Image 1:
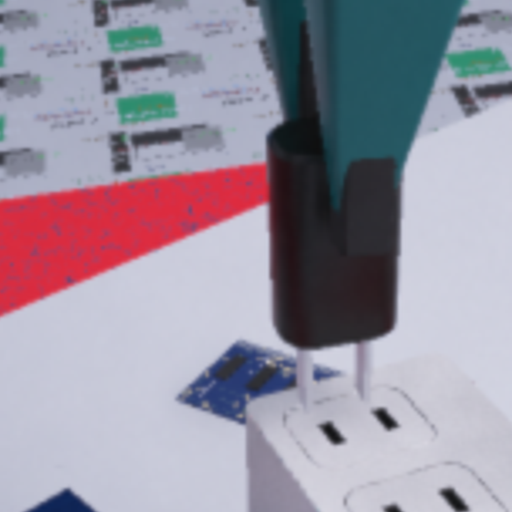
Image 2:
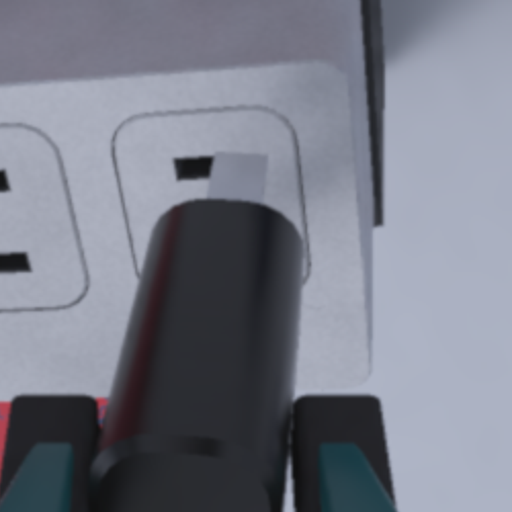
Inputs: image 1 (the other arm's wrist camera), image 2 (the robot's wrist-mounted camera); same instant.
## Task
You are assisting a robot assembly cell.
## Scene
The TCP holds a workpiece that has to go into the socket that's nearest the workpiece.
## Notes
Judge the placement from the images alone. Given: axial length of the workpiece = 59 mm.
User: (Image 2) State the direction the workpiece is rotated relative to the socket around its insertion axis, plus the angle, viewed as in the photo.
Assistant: clockwise, 8°
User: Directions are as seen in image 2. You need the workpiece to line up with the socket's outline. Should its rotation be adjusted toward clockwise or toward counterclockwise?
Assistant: It should be adjusted toward counterclockwise.
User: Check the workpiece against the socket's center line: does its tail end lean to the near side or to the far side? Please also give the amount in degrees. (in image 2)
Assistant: near side, 1°
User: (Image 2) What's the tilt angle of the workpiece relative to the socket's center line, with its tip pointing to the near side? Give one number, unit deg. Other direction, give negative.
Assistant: -1
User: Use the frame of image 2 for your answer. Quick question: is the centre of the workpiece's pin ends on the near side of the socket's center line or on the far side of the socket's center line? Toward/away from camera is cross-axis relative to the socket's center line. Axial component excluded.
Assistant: near side
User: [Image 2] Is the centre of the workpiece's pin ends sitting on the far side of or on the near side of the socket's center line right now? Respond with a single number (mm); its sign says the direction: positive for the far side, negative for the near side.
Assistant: -4.9
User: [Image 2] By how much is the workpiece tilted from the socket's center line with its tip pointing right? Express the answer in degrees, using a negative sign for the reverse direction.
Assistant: 0
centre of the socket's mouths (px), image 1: (358, 426)
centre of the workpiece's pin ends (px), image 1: (333, 400)
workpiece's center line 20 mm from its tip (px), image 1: (334, 319)
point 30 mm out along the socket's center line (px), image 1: (364, 302)
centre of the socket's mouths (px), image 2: (213, 210)
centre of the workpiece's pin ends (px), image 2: (240, 202)
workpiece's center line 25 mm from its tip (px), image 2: (220, 322)
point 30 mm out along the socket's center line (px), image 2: (186, 357)
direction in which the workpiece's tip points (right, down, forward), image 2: [0.11, -0.61, 0.79]
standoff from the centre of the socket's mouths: 4.8 mm
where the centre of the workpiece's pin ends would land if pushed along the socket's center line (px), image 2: (243, 182)
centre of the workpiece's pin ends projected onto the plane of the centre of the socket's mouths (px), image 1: (333, 419)
